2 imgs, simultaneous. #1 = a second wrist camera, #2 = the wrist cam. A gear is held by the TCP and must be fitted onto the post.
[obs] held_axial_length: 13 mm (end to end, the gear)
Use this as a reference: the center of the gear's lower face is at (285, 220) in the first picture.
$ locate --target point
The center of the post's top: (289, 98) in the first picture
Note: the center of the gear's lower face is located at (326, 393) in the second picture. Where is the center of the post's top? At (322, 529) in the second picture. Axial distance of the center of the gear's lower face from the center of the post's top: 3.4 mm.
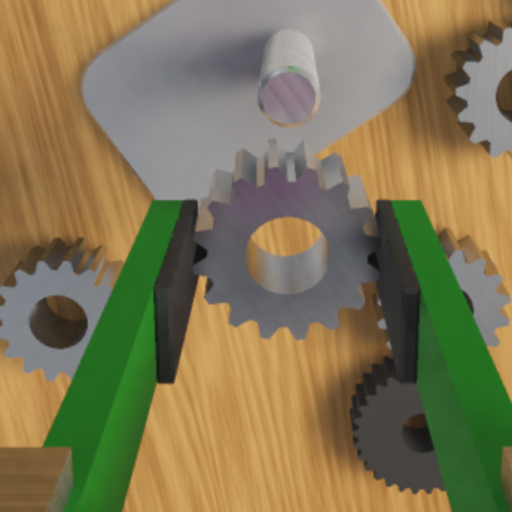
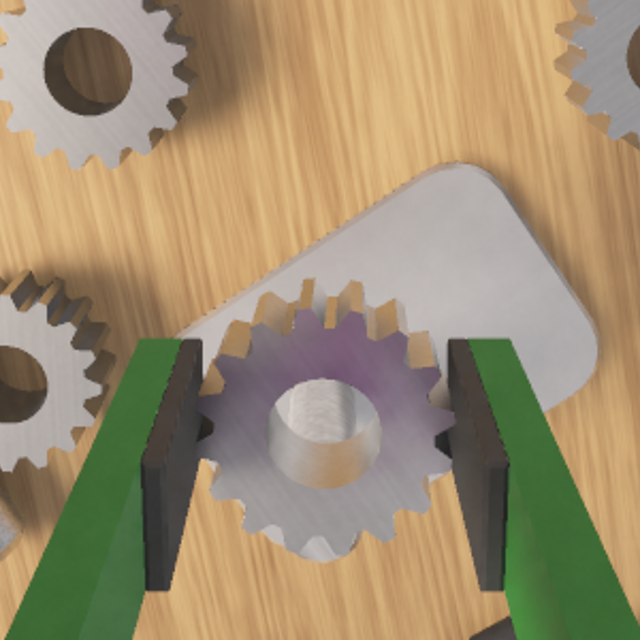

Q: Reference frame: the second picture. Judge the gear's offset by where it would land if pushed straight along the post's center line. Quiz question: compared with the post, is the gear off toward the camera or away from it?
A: Toward it
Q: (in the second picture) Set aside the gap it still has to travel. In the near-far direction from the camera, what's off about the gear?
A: It's too near the camera.
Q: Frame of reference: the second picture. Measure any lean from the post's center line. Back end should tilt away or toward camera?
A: away
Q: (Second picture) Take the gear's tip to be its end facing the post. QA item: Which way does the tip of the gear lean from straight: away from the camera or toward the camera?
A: The tip leans 2.7° away from the camera.
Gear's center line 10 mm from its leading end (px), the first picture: (287, 247)
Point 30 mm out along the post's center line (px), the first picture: (289, 151)
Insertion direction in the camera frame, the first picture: [0.00, -0.22, 0.98]
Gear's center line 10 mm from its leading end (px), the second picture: (324, 424)
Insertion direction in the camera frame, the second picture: [0.00, -0.22, 0.98]
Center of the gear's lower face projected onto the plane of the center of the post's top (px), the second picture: (326, 382)
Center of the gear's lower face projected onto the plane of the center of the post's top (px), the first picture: (285, 213)
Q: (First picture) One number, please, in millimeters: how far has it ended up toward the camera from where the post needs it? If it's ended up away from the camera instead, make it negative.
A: -21 mm
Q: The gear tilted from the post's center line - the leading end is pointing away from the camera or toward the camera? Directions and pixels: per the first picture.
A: Toward
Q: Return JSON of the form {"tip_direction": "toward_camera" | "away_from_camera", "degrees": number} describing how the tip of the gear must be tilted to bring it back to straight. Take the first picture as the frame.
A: {"tip_direction": "away_from_camera", "degrees": 2.7}
